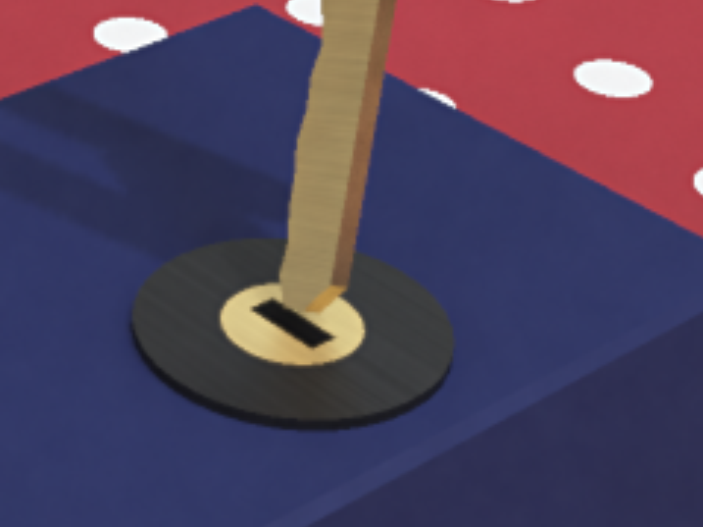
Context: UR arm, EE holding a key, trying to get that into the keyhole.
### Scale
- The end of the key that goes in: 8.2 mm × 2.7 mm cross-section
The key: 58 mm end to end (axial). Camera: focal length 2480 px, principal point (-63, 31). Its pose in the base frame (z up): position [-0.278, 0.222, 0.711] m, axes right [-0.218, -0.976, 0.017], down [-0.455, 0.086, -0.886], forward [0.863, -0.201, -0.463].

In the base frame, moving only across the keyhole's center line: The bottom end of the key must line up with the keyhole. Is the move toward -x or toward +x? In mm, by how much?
-x, 1 mm
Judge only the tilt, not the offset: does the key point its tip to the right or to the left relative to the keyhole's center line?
left
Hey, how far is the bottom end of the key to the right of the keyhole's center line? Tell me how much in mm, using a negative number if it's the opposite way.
1
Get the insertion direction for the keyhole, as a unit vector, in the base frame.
[0.00, 0.00, -1.00]
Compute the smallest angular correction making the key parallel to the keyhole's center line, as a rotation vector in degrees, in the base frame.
[-16, -28, 0]
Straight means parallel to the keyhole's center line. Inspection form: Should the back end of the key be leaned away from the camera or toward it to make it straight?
The back end should be leaned 32° toward the camera.
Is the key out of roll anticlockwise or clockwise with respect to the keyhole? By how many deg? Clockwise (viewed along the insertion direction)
anticlockwise, 1°
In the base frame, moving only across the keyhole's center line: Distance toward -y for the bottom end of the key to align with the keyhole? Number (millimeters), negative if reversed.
-1
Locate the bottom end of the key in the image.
(301, 310)
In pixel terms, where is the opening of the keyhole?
(292, 323)
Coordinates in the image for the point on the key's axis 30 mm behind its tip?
(352, 14)
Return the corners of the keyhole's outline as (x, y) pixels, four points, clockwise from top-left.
(248, 309), (273, 297), (336, 338), (312, 349)
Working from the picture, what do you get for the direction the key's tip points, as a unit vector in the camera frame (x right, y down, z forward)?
[-0.18, 0.98, -0.06]
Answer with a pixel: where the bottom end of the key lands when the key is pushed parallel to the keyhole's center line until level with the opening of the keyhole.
(300, 319)
